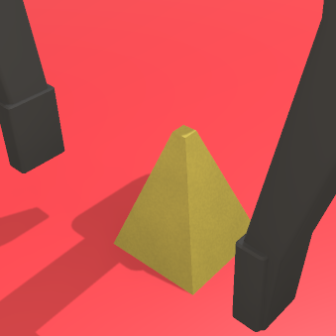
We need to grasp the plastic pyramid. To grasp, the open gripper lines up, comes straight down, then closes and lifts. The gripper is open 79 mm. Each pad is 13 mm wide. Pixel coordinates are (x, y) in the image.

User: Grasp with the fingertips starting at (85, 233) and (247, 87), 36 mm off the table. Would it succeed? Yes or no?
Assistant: Yes
